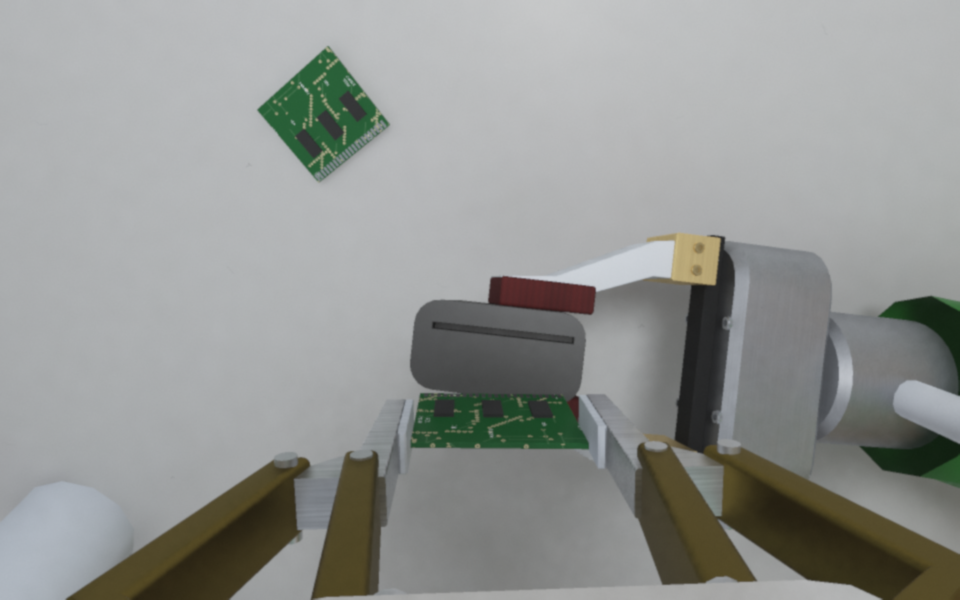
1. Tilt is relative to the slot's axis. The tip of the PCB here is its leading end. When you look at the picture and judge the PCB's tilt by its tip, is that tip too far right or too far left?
The tip is too far left.
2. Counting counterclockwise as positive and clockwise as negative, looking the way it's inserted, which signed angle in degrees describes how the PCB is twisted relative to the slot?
5°
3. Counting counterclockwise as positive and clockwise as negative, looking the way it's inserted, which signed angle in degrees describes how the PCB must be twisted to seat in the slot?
-5°
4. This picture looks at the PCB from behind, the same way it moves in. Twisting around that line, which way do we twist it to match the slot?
Clockwise.
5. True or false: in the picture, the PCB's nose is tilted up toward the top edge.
True
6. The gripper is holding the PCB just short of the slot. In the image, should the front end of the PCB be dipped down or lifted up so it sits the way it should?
down
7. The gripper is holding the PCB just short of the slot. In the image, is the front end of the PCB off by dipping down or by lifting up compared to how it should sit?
up
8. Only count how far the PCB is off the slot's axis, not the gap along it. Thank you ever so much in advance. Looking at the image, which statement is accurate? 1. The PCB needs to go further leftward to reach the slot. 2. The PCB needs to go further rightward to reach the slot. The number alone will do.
2
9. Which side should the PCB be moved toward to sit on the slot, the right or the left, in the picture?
right
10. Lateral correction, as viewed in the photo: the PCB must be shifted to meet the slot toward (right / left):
Right
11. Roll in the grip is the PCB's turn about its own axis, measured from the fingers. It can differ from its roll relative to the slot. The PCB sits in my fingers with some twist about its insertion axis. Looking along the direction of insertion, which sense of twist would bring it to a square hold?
Counterclockwise
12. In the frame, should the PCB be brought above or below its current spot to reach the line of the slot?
Above
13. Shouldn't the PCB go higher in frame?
Yes
